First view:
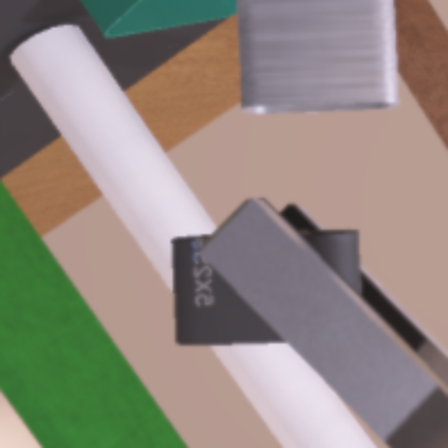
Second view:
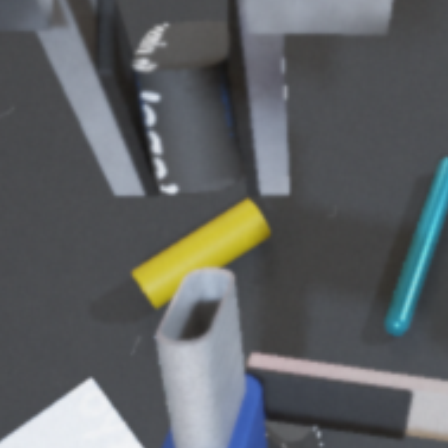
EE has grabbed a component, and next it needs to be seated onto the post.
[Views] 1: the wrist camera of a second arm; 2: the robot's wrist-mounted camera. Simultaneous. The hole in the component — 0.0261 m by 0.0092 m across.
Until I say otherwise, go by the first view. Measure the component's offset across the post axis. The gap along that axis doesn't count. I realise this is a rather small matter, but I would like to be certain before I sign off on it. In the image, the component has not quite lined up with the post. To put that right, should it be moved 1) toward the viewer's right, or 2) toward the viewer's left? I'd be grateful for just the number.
1
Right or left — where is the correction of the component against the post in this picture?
Right
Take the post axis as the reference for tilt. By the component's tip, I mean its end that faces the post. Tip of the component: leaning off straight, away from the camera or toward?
Toward
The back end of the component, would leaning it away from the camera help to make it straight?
No
